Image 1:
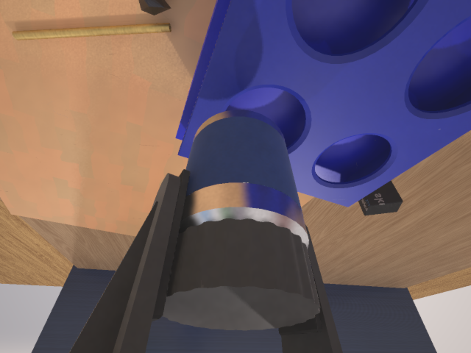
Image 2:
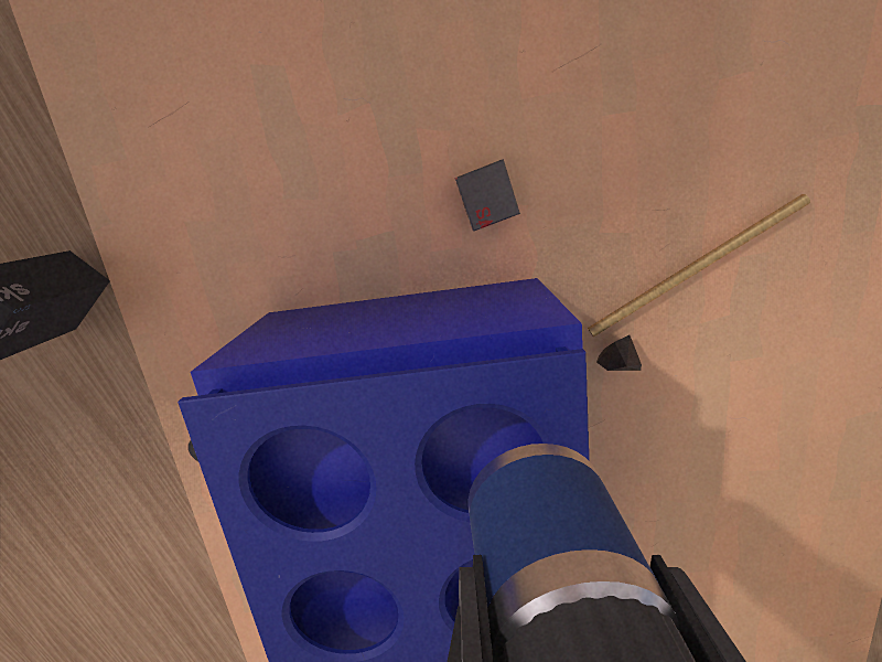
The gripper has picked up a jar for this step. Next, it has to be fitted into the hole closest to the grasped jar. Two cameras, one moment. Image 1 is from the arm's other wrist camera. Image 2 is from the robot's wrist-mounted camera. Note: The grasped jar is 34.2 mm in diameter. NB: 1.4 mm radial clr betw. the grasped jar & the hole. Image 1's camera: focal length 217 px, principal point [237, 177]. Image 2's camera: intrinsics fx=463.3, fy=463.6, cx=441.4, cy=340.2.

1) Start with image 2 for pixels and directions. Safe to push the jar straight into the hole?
No. Swing the jar's back end 4° toward the viewer, pivoting on its leading end. Shift the jar 11.4 mm to the left. Then push it straight in.
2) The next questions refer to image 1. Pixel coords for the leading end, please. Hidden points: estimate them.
[239, 148]
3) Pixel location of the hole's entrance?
[263, 129]
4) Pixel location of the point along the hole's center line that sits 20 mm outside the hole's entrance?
[267, 162]
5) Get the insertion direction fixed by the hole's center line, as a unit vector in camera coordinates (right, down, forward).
[0.00, -0.77, 0.64]
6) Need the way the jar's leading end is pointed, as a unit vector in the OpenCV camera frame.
[0.01, -0.71, 0.71]
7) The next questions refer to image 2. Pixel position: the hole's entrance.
[484, 466]
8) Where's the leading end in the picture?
[532, 494]
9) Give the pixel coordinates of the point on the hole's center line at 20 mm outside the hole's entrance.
[491, 512]
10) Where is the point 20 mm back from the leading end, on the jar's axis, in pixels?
[554, 557]
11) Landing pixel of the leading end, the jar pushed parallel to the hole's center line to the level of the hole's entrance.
[522, 458]
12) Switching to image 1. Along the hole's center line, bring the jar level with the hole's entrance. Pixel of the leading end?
[239, 122]
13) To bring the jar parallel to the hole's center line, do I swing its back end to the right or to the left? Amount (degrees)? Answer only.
0°
